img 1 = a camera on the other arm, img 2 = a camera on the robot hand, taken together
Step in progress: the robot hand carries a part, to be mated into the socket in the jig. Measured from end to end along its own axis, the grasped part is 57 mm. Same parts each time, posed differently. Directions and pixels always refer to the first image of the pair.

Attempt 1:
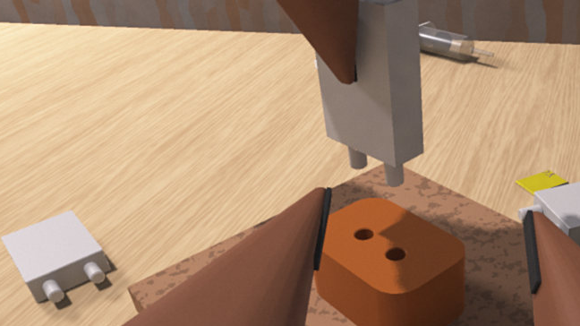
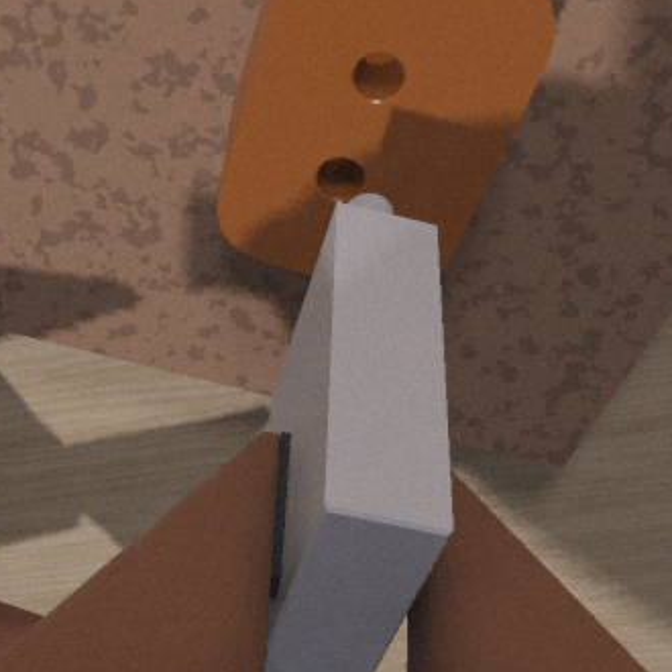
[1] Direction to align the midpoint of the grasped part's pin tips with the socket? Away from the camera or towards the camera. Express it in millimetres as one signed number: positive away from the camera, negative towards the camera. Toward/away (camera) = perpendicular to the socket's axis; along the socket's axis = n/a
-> +2
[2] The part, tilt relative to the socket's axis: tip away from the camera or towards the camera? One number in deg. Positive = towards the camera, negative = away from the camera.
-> 0
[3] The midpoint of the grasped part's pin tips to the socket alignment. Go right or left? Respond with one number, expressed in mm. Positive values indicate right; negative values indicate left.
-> -1
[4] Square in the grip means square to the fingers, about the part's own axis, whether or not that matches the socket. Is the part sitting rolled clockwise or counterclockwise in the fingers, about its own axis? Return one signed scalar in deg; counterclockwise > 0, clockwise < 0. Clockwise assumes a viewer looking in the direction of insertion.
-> -8
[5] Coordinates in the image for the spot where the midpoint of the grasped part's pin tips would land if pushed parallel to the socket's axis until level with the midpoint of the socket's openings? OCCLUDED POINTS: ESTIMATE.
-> [383, 246]

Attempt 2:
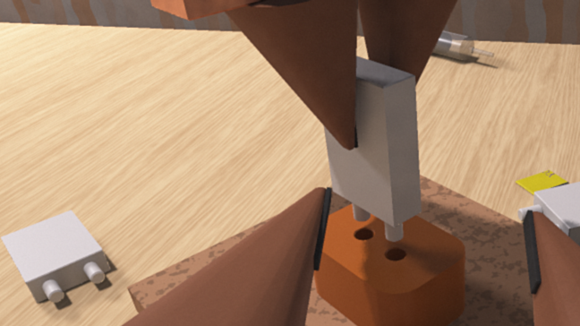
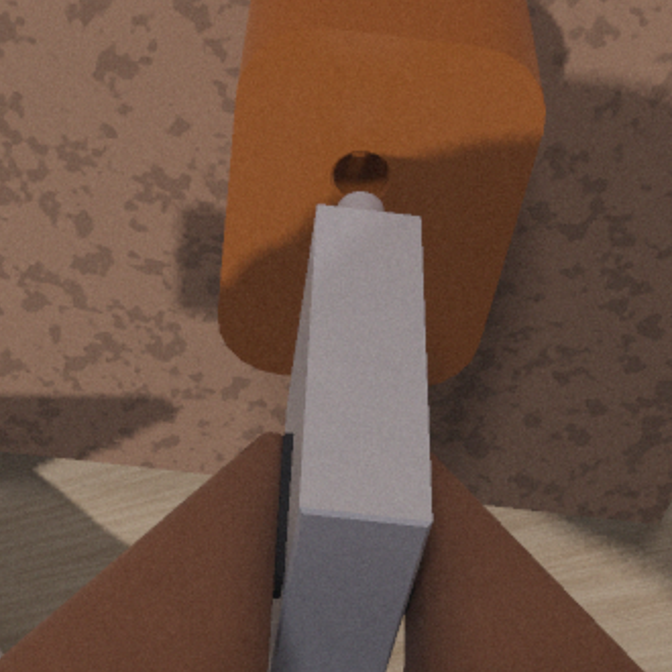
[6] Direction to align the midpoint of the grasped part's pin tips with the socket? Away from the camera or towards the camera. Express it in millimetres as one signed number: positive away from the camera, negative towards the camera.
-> 0
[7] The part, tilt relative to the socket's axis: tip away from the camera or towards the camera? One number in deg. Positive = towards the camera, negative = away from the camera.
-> 0
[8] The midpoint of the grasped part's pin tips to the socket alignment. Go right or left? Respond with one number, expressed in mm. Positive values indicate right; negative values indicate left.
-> 0
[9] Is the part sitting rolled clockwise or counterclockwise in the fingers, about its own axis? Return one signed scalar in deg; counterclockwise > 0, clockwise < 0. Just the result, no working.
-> 0
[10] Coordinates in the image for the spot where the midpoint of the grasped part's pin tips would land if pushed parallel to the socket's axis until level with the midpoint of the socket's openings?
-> [379, 243]

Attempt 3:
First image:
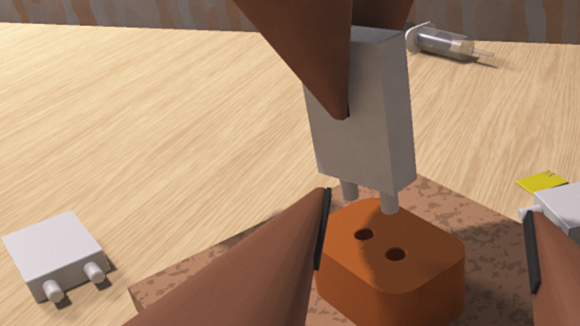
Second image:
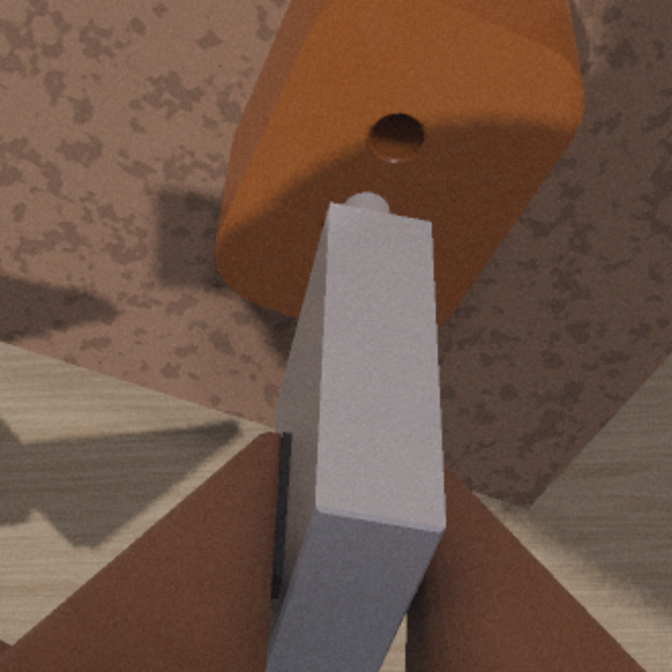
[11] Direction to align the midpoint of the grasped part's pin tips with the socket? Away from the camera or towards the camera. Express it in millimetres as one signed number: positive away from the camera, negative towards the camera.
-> +2
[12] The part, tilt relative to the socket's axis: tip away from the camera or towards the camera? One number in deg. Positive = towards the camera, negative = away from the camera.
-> +2
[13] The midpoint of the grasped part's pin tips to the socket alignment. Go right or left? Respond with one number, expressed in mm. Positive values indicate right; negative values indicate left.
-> +2
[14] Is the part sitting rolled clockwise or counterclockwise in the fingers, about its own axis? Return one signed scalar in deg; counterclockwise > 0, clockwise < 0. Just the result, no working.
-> -5
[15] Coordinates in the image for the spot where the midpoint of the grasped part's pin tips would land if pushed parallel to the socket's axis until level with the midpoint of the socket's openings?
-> [374, 246]

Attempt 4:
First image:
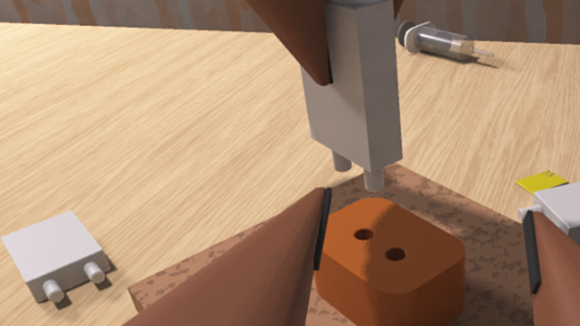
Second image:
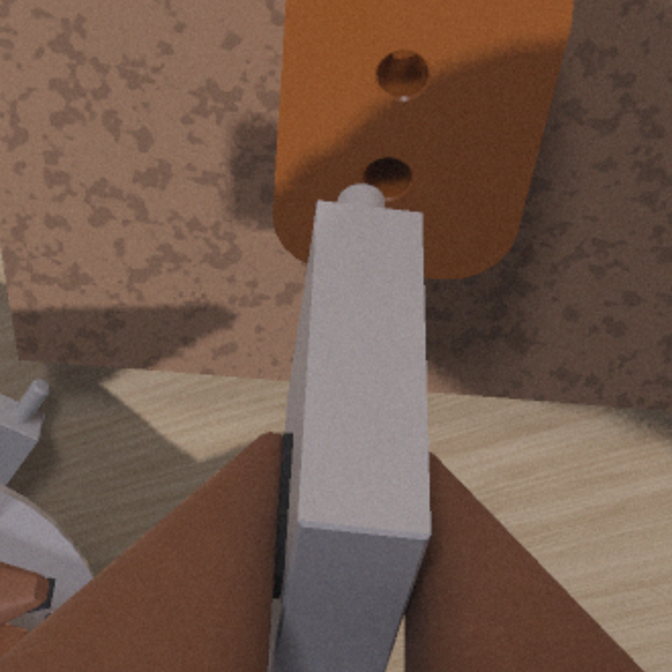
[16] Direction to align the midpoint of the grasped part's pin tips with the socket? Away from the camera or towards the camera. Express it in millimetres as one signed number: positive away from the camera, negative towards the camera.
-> +3
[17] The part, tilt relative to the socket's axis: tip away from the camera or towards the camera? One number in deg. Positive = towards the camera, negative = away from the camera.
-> 0
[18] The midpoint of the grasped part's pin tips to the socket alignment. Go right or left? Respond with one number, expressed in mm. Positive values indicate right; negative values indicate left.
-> +5
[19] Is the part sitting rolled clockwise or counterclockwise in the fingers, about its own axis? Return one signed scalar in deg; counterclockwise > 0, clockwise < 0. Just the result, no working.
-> 0
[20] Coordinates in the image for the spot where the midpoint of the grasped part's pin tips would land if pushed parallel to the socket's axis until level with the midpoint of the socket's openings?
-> [366, 250]

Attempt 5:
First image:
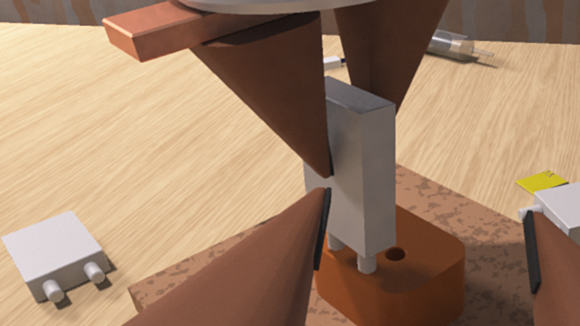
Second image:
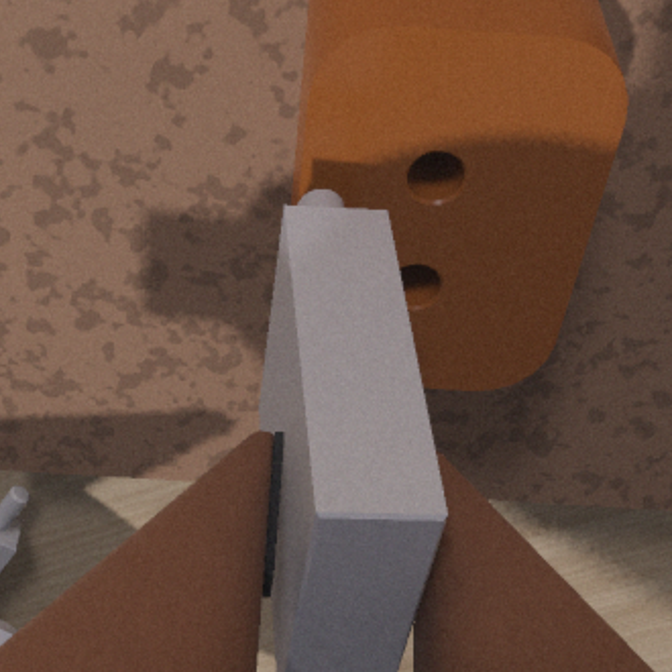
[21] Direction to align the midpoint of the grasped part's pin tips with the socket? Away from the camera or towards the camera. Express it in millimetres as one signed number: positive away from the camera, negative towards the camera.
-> +11
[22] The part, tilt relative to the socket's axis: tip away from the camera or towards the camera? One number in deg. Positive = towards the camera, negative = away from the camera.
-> +3
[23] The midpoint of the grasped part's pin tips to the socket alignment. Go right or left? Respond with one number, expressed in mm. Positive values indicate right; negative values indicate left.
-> +10
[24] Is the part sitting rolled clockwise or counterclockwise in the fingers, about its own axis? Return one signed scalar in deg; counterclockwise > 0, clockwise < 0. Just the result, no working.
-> 0
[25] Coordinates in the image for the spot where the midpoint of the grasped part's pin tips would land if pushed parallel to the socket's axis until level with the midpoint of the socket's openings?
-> [352, 265]
